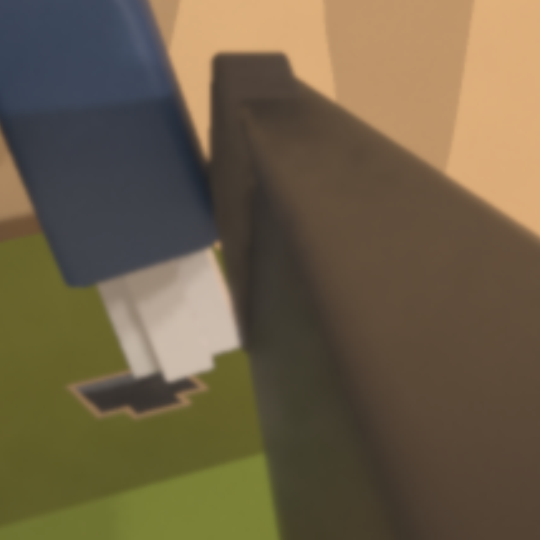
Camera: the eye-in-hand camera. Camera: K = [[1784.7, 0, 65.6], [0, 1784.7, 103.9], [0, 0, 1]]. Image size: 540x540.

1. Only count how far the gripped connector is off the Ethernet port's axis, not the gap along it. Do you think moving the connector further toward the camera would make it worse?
Yes

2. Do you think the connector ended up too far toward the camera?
Yes

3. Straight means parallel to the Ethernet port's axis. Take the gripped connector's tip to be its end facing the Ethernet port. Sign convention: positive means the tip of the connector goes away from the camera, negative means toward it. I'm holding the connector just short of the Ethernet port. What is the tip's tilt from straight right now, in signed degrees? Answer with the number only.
12

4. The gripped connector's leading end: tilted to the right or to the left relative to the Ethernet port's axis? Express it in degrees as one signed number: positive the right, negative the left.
16

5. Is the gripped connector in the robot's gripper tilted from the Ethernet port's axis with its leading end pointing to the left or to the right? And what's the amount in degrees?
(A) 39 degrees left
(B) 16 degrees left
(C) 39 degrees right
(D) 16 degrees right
D

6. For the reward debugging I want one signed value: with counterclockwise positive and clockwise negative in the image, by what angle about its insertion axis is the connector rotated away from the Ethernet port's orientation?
-24°

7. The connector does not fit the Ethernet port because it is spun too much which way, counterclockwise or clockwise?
clockwise

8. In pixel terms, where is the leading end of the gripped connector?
[185, 344]

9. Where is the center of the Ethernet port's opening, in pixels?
[137, 388]

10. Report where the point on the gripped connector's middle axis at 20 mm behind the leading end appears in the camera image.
[126, 192]

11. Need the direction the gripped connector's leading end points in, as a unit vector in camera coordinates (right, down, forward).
[0.33, 0.83, 0.45]

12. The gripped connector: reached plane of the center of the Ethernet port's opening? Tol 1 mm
No

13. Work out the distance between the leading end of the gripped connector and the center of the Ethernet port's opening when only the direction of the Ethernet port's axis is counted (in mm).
10

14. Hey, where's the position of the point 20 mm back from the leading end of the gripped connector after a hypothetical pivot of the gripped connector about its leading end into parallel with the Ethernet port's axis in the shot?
[178, 166]

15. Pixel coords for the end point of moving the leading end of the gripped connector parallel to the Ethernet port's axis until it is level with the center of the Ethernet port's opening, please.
[189, 428]
